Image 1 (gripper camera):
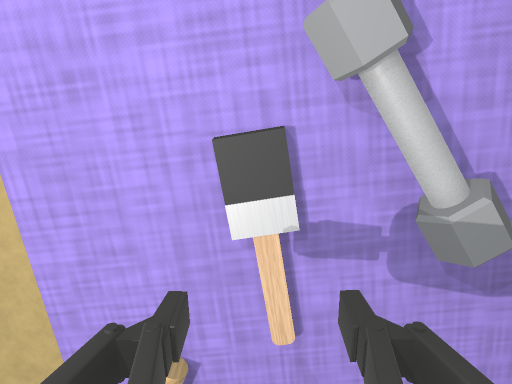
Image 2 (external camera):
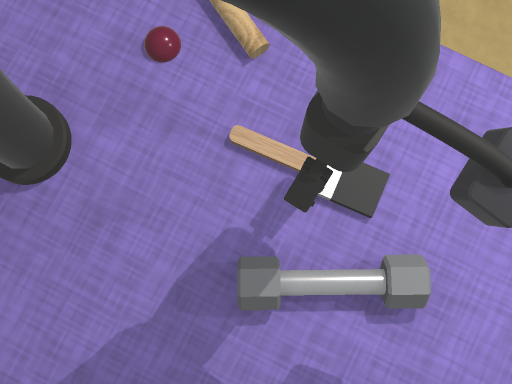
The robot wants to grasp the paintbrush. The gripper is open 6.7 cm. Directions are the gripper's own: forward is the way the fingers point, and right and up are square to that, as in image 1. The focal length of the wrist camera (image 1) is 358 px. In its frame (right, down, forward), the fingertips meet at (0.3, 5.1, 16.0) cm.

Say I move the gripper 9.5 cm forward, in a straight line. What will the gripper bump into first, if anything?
Nothing

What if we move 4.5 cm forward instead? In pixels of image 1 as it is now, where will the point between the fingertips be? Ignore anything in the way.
(263, 259)

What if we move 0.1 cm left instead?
(261, 306)
